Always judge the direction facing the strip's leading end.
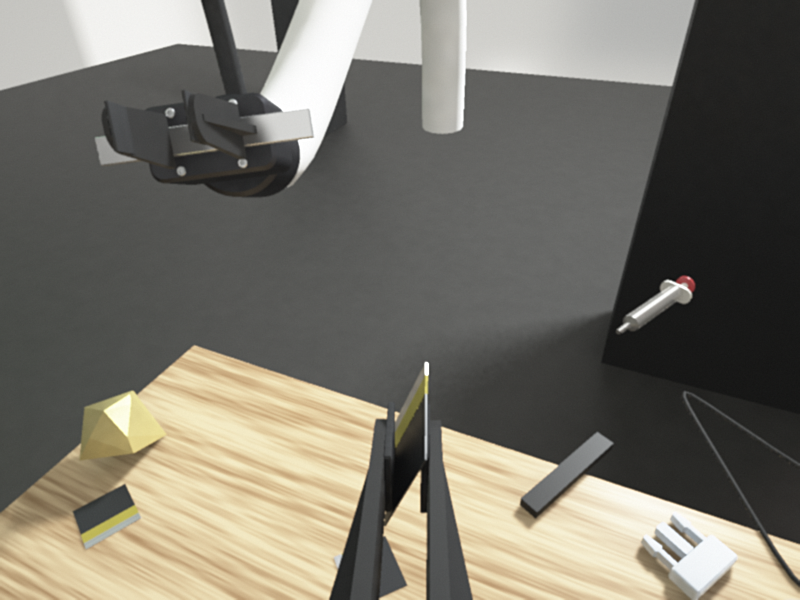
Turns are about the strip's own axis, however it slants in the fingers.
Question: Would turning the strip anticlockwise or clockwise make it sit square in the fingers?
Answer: clockwise
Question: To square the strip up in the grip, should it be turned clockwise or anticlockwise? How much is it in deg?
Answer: clockwise, 18°
